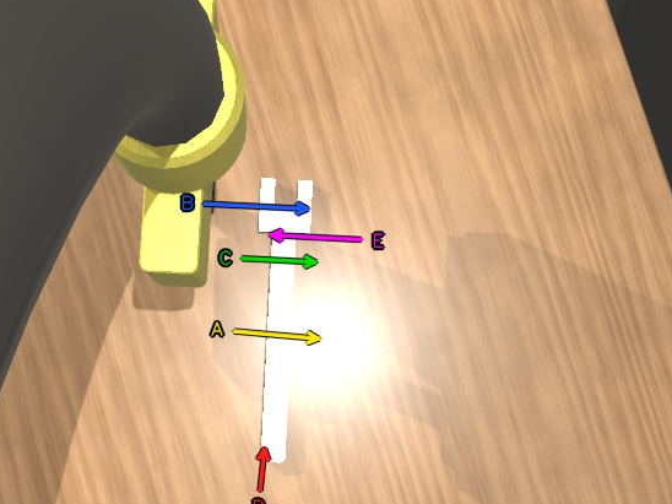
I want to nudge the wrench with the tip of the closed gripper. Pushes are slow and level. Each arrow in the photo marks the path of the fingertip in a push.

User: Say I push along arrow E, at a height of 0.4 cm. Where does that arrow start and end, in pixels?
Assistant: From [360, 239] to [271, 235]

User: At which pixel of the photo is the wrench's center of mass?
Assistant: [280, 306]

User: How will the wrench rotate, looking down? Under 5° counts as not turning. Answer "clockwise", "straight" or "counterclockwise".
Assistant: counterclockwise
